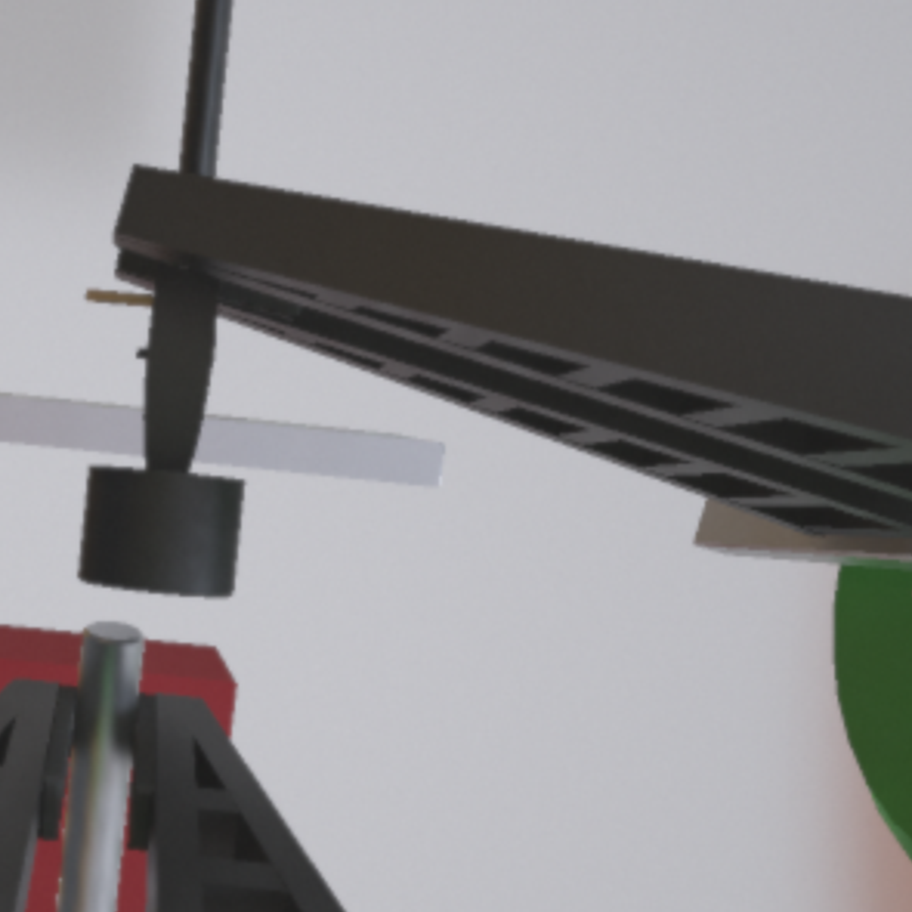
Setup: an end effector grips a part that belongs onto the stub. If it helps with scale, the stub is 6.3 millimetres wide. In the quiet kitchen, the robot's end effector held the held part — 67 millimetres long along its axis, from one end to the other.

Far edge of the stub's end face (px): (115,621)
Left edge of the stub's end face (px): (87,627)
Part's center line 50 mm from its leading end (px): (205,85)
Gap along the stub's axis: 4.8 mm

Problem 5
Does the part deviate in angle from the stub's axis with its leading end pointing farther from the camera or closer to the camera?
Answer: Closer
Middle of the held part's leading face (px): (155,588)
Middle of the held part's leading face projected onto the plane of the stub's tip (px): (150,633)
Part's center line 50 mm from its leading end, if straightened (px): (212,56)
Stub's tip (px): (113,630)

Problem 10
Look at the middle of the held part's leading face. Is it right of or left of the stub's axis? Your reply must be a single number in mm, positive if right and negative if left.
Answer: 3.7

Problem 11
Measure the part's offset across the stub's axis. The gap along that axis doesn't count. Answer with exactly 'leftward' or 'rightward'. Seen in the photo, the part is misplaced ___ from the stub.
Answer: rightward
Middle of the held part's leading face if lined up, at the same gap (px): (118,584)
